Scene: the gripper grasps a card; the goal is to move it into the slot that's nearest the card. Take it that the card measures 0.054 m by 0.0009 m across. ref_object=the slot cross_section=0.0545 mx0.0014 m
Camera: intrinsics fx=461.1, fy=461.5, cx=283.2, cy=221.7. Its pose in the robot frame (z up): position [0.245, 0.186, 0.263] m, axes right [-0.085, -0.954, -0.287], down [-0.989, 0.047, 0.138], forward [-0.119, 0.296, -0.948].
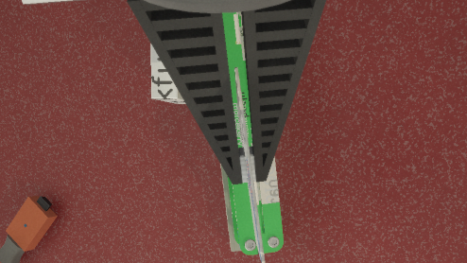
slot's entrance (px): (257, 181)
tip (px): (248, 182)
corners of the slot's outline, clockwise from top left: (250, 129), (253, 129), (264, 231), (262, 231)
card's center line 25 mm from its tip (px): (248, 179)
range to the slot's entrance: 24.0 cm
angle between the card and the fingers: 38°
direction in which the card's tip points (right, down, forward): [-0.08, -0.04, 1.00]

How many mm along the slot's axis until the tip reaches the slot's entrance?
Unclear when looking along the axis: probably 23 to 48 mm. A look from the side would settle it.
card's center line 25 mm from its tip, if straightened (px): (254, 183)
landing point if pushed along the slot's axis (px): (242, 182)

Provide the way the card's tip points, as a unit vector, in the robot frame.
[-0.07, 0.37, -0.93]

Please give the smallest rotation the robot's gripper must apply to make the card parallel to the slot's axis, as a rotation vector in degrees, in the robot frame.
[5, -3, -2]

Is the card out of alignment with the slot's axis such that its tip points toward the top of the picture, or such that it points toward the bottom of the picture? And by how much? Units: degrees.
down, 3°

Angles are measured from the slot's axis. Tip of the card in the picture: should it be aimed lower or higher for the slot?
higher

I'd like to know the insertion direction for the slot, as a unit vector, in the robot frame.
[-0.01, 0.45, -0.89]

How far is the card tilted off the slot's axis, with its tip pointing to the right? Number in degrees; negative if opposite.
5

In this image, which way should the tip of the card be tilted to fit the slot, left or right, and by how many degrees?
Left, 5 degrees

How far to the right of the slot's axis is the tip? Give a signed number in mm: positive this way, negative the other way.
-7.8
